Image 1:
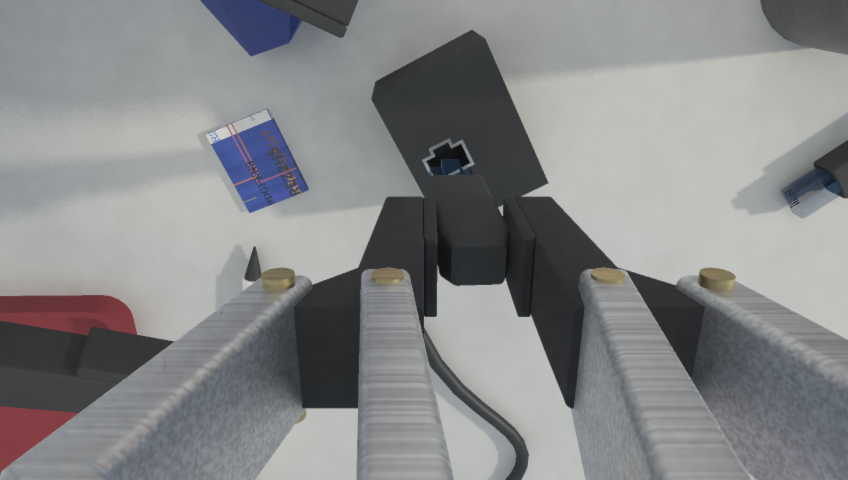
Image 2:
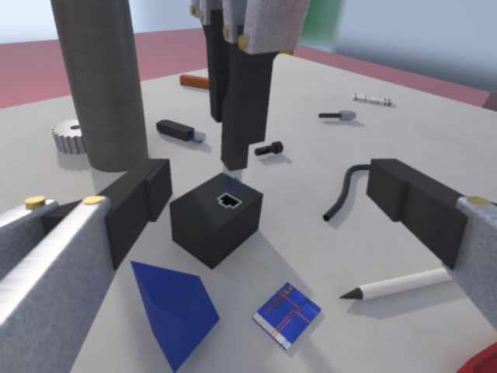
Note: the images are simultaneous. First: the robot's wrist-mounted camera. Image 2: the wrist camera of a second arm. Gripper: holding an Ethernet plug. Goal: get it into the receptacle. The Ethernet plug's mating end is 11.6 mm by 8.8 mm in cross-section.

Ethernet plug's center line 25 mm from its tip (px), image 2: (234, 148)
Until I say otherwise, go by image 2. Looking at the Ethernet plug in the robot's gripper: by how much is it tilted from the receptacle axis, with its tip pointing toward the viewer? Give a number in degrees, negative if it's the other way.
1
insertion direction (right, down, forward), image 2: [-0.08, 0.81, 0.57]
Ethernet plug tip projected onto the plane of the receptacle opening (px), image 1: (446, 164)
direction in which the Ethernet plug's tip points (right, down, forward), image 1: [-0.06, -0.42, 0.91]
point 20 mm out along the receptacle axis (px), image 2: (231, 174)
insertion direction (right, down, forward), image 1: [-0.04, -0.41, 0.91]
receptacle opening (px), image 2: (229, 200)
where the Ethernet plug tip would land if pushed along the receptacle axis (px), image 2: (231, 200)
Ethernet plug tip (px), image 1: (449, 177)
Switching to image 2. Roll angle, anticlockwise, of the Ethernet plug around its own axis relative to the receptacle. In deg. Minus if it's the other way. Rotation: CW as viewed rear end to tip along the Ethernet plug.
-27
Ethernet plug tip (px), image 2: (232, 185)
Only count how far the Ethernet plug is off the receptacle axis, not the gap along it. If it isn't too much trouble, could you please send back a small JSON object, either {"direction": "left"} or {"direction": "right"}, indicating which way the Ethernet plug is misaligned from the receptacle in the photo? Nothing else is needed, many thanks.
{"direction": "right"}
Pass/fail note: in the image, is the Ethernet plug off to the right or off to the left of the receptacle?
Off to the right
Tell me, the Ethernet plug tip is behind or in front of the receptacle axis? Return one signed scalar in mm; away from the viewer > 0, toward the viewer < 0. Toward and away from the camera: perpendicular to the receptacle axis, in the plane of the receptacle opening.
0
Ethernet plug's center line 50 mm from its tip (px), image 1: (474, 253)
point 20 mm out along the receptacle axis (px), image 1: (454, 183)
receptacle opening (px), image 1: (448, 162)
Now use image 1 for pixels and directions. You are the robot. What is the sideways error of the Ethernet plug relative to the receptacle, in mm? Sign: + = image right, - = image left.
-1 mm
